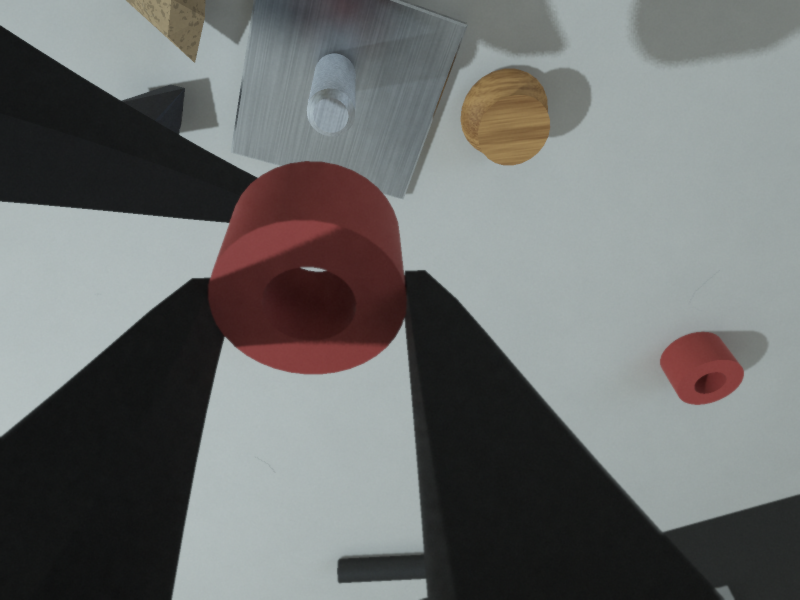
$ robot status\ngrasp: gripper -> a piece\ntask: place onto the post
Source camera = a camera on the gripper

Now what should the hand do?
It's lined up and straight, so slide it straight on.
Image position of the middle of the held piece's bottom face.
[316, 238]
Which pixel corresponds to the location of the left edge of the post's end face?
[313, 112]
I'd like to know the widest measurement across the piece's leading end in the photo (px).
168 px
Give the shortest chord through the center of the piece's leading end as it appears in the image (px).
142 px
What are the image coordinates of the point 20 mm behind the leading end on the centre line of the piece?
[309, 301]
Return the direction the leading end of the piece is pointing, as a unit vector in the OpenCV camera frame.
[-0.05, -0.62, 0.78]
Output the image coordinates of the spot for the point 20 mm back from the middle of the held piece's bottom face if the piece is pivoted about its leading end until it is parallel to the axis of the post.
[309, 301]
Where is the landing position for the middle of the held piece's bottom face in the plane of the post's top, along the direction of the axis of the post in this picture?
[330, 116]
